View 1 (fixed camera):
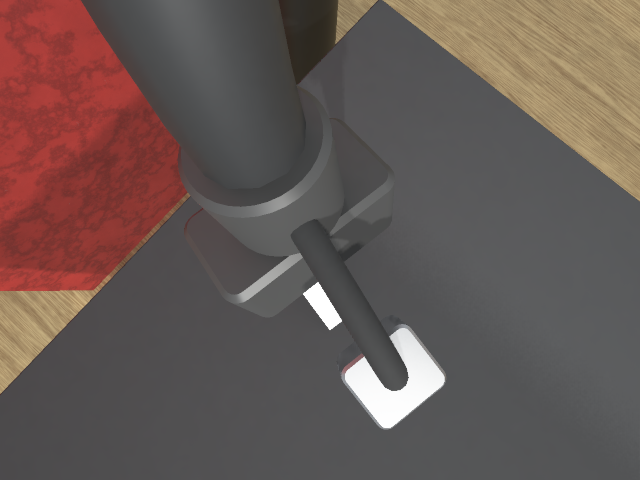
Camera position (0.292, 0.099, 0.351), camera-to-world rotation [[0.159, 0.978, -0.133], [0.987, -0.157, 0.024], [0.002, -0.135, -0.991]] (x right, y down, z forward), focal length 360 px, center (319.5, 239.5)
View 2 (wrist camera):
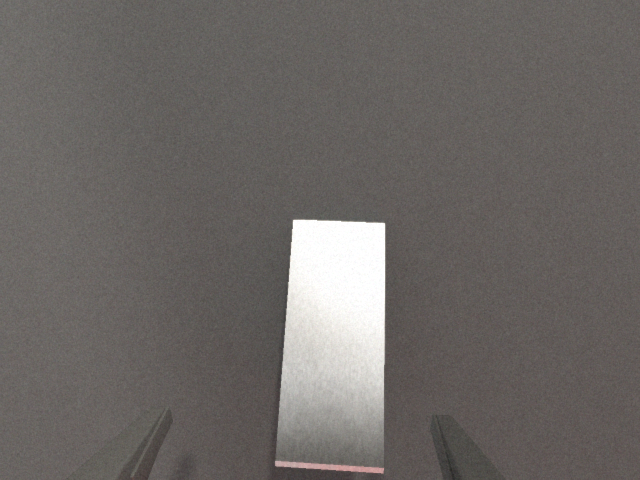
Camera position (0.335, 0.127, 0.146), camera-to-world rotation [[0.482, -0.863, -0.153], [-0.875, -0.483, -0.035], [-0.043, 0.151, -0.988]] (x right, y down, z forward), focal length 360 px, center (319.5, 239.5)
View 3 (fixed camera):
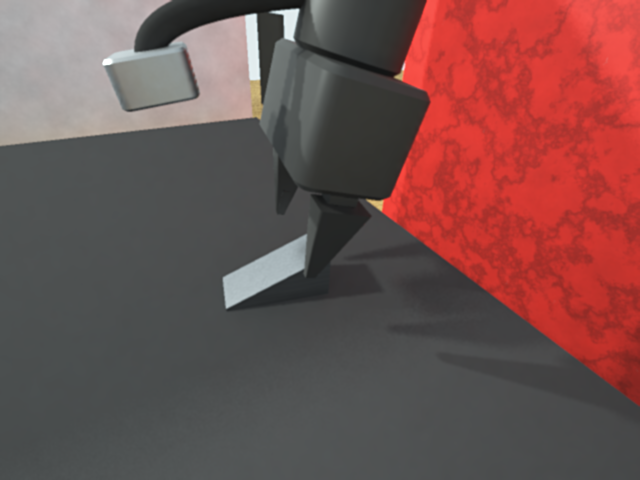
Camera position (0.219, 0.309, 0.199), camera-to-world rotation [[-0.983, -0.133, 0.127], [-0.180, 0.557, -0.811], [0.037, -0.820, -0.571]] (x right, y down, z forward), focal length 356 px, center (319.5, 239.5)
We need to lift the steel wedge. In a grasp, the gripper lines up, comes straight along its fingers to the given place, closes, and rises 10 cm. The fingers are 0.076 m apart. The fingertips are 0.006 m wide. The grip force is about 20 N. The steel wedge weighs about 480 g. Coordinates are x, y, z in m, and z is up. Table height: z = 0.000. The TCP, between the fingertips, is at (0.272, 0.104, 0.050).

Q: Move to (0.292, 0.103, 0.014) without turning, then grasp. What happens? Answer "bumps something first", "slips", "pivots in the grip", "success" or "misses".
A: success

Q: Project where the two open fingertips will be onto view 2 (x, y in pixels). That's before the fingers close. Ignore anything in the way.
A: (236, 314) and (435, 318)

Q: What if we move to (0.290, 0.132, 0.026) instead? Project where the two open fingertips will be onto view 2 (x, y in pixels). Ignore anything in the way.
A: (154, 291) and (370, 295)

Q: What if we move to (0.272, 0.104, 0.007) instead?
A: (218, 347) and (403, 351)

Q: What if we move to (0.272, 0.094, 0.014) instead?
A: (235, 367) and (428, 371)
